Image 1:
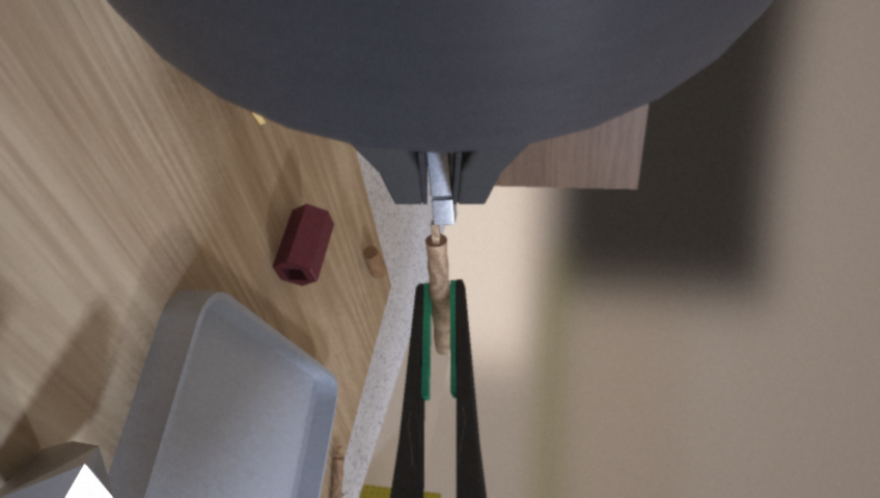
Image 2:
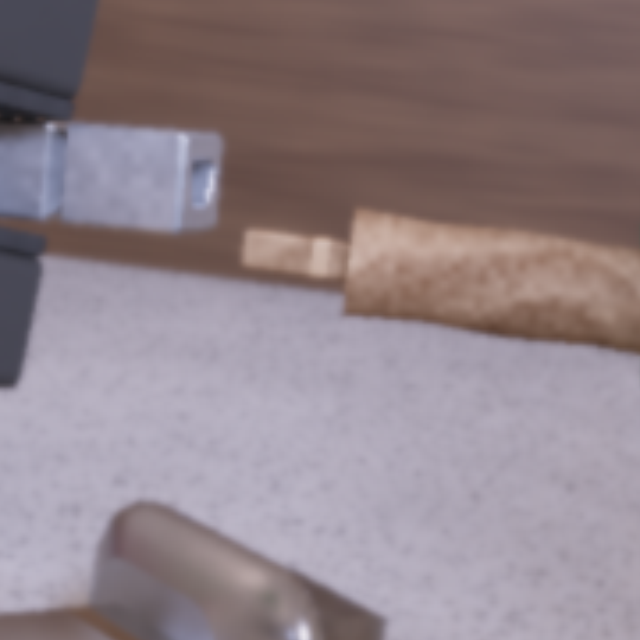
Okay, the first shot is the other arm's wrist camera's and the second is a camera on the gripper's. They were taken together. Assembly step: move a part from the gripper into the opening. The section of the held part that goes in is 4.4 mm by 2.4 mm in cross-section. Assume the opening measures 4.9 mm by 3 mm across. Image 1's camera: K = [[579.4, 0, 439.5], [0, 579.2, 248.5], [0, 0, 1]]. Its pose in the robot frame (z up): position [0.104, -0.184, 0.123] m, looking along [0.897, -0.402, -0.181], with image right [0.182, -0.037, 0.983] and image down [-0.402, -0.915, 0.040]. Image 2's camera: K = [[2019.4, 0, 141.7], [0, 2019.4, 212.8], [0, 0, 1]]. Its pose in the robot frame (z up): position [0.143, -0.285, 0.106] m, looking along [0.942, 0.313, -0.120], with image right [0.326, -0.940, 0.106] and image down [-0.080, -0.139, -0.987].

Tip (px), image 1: (434, 222)
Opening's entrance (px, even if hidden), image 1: (445, 220)
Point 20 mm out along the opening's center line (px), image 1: (451, 279)
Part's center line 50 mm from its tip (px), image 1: (443, 337)
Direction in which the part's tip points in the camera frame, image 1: [-0.06, -0.81, -0.58]
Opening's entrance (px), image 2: (202, 183)
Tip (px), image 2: (245, 247)
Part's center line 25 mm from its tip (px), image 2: (628, 300)
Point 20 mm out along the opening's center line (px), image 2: (514, 210)
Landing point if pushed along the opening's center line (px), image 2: (216, 244)
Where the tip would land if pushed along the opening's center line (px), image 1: (434, 216)

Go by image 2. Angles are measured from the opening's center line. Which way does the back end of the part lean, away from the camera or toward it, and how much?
Away from the camera, 12 degrees.

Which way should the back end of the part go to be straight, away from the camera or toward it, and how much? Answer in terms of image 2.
Toward the camera, 12 degrees.

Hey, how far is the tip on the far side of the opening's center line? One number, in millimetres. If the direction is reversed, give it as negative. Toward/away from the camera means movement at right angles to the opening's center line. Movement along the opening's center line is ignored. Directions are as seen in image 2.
5

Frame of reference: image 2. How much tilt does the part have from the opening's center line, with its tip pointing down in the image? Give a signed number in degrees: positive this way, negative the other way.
-3

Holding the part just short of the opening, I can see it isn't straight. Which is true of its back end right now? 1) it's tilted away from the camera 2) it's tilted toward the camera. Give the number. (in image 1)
1

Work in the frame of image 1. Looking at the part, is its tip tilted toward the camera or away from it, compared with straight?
toward
